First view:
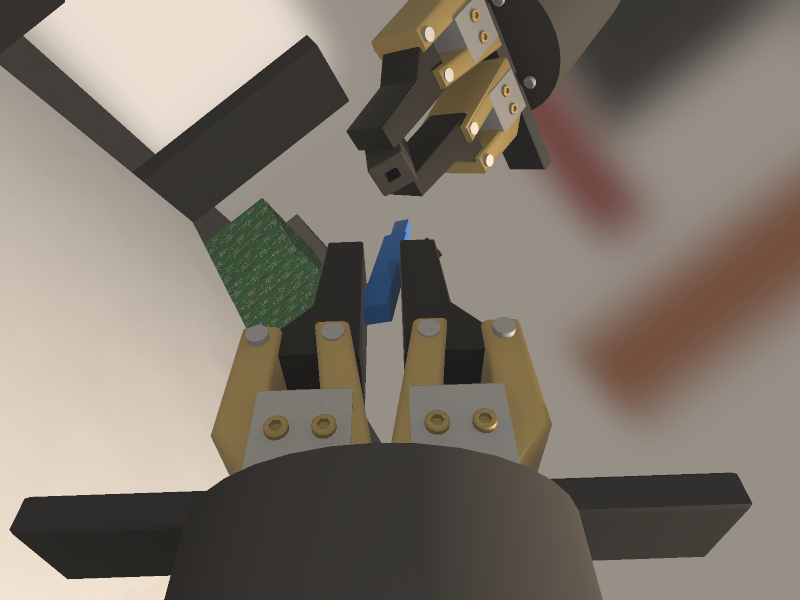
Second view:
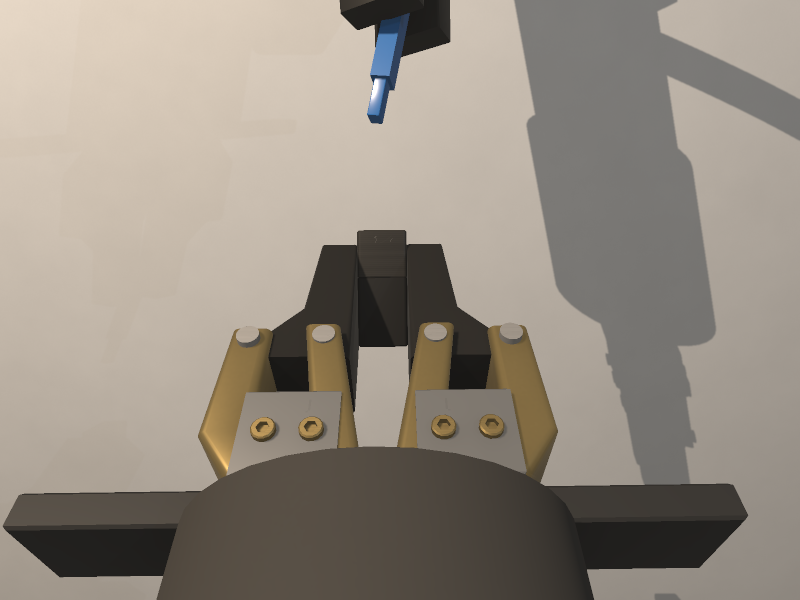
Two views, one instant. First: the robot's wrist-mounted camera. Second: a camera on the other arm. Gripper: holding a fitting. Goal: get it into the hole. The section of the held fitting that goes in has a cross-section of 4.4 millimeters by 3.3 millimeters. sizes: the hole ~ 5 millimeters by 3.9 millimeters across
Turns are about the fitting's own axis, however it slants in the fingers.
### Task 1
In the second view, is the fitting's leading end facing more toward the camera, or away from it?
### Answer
toward
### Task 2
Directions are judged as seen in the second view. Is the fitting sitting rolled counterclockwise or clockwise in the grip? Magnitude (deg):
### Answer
clockwise, 15°
